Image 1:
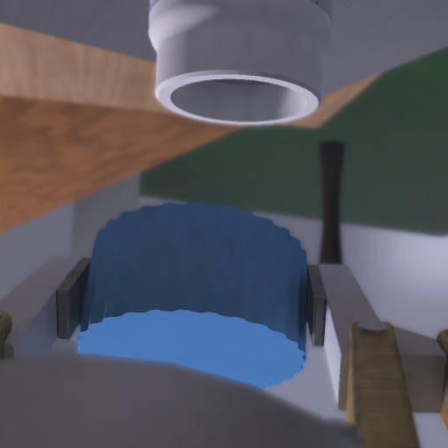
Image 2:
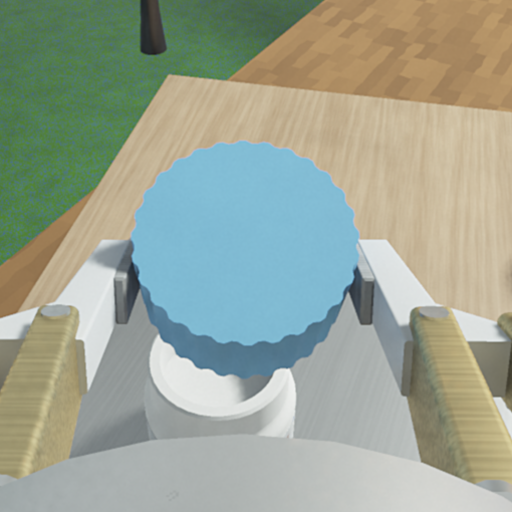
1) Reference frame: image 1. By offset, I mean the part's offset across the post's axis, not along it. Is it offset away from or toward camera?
Toward

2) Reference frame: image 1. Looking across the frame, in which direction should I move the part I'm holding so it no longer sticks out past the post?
To the right.

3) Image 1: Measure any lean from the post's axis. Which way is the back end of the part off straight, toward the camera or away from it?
Toward the camera, by 21°.

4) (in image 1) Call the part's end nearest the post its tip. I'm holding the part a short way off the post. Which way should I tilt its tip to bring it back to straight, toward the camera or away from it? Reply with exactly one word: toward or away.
toward

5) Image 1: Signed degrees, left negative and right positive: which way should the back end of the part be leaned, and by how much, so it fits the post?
+2°

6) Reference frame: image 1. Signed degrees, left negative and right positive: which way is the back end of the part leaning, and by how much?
-2°
